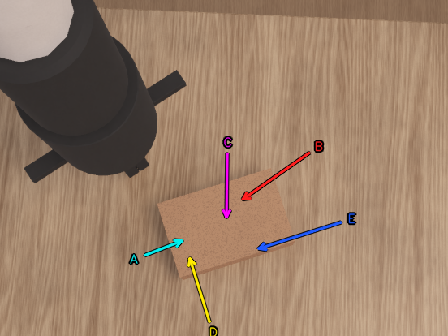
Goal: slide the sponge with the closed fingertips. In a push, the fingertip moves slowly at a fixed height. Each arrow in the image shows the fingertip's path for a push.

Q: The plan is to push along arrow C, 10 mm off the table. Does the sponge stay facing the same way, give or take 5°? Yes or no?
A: Yes
